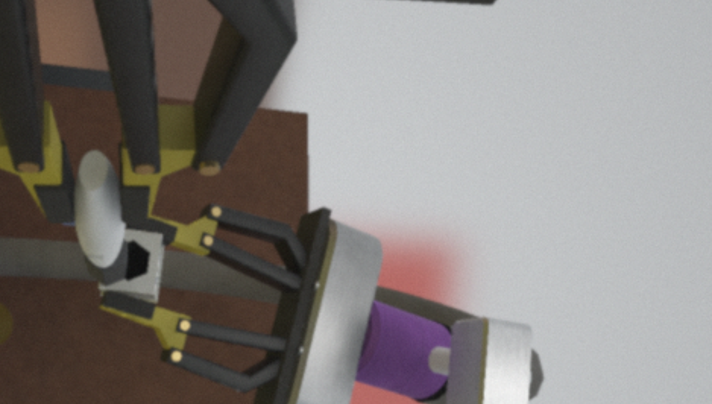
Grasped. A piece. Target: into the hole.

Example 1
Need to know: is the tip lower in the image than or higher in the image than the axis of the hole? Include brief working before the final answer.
Tip at [108, 269], hole at [130, 260]
Gap along the axis ≈ 1.5 mm
Pushed straight in, it lands at [109, 269]
Its miss has a component of 9.5 px toward the bottom of the picture
Scale that way ≈ 2.21 px/mm
Offset = 9.5 / 2.21 = 4.3 mm
=> Lower
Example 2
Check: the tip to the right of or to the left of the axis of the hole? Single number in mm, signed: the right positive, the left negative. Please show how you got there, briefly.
Tip at [108, 269], hole at [130, 260]
Gap along the axis ≈ 1.5 mm
Pushed straight in, it lands at [109, 269]
Its miss has a component of 21.4 px to the left
Scale that way ≈ 2.25 px/mm
Offset = 21.4 / 2.25 = 9.5 mm
=> -9.5
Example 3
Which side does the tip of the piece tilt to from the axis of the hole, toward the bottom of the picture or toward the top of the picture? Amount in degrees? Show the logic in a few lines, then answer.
Tip at [108, 269]
50 mm back along its center line: [102, 230]
If it were straight, that would be at [96, 249]
The difference has a component of 20.0 px toward the top of the picture
At about 2.83 px/mm, that's 20.0 / 2.83 = 7.1 mm
Its back end leans asin(7.1 / 50) = 8° that way, so its tip points toward the bottom of the picture
=> 8° down
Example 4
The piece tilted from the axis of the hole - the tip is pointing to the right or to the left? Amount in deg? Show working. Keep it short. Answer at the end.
Tip at [108, 269]
50 mm back along its center line: [102, 230]
If it were straight, that would be at [96, 249]
The difference has a component of 5.7 px to the right
At about 2.9 px/mm, that's 5.7 / 2.9 = 2.0 mm
Its back end leans asin(2.0 / 50) = 2° that way, so its tip points to the left
=> 2° left
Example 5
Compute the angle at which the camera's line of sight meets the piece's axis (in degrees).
16
